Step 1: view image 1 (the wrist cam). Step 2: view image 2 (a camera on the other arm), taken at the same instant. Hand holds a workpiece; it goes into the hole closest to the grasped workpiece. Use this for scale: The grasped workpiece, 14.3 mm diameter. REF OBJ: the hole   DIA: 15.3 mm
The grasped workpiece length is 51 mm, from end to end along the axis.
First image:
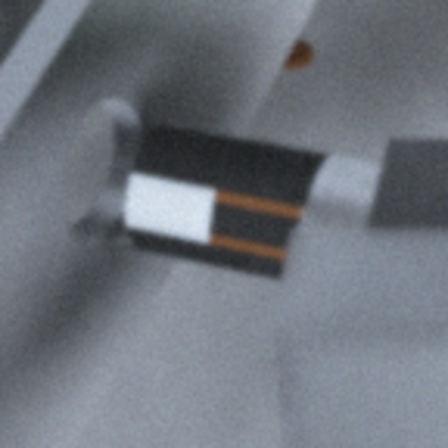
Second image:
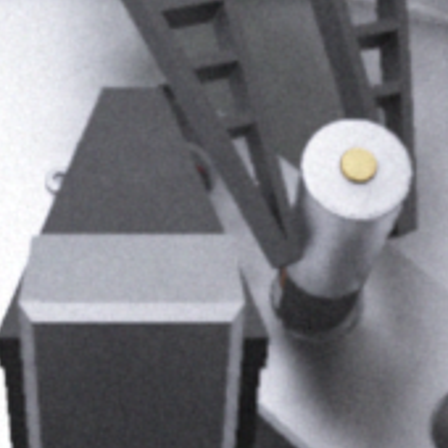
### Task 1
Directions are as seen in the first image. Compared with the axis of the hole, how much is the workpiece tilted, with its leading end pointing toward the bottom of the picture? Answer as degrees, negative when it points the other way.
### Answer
2
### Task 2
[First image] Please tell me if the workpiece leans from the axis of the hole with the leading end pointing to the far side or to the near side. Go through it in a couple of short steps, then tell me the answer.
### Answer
Leading end at (152, 186)
20 mm back along its center line: (326, 222)
If it were straight, that would be at (315, 227)
The difference has a component of 10.6 px to the far side
At about 3.72 px/mm, that's 10.6 / 3.72 = 2.8 mm
Its tail end leans asin(2.8 / 20) = 8° that way, so its leading end points to the near side
Final answer: near side
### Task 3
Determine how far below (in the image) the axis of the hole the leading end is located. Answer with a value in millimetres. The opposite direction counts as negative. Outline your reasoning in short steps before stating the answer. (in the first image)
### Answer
Leading end at (152, 186), hole at (110, 169)
Gap along the axis ≈ 4.5 mm
Pushed straight in, it lands at (117, 177)
Its miss has a component of 6.3 px toward the bottom of the picture
Scale that way ≈ 9.14 px/mm
Offset = 6.3 / 9.14 = 0.7 mm
Final answer: 0.7
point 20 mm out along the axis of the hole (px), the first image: (272, 209)
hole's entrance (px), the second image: (317, 297)
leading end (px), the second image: (314, 293)
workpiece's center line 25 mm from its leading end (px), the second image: (332, 240)
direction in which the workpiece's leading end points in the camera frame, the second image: [0.06, 0.42, 0.91]
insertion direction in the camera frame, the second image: [0.05, 0.55, 0.84]
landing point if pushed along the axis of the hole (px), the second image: (311, 305)
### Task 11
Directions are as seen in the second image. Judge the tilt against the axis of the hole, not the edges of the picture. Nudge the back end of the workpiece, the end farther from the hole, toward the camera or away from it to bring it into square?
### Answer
Away from it
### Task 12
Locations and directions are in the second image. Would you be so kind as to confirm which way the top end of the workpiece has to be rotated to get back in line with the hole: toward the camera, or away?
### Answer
Away
